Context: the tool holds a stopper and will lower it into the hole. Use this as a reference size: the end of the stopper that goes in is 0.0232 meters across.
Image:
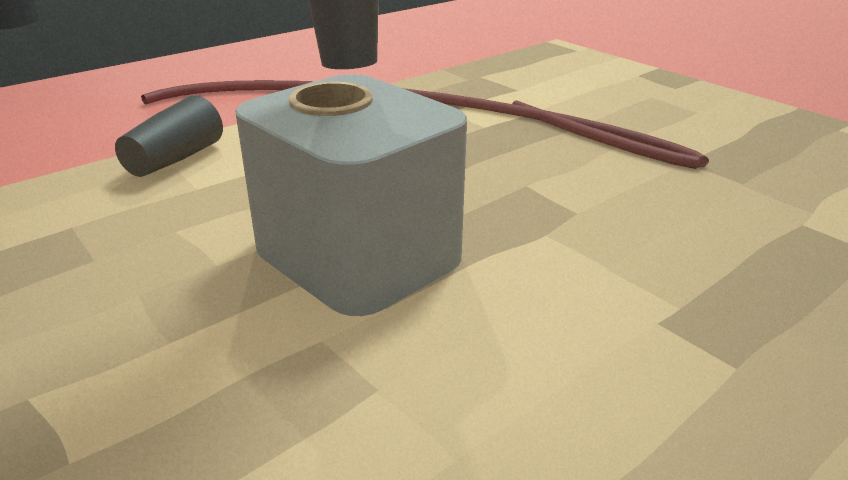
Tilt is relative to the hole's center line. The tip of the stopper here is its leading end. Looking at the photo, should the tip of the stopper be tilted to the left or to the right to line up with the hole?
To the left.

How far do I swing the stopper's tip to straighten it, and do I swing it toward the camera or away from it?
4°, away from the camera

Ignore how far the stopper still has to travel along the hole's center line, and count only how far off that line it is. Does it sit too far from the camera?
Yes.

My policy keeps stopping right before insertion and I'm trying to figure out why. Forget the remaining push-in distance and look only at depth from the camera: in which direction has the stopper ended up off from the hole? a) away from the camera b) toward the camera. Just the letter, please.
a

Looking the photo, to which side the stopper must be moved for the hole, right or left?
Left
